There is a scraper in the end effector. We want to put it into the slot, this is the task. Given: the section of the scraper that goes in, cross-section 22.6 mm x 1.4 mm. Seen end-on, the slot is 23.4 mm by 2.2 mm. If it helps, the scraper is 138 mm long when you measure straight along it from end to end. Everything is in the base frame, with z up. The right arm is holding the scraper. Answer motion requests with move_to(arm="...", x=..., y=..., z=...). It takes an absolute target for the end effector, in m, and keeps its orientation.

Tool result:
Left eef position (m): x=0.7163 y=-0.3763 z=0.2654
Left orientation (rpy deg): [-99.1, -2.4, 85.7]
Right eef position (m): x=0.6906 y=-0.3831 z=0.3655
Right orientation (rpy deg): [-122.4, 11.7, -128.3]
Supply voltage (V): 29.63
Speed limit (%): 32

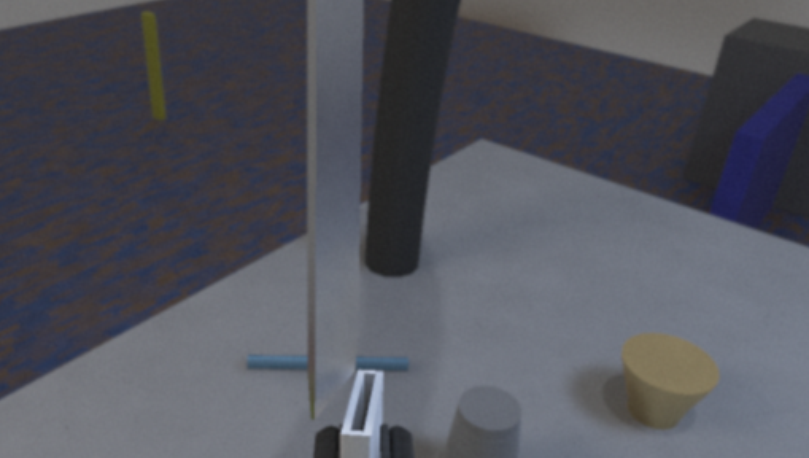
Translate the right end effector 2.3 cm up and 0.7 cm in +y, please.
move_to(arm="right", x=0.6906, y=-0.3761, z=0.3885)
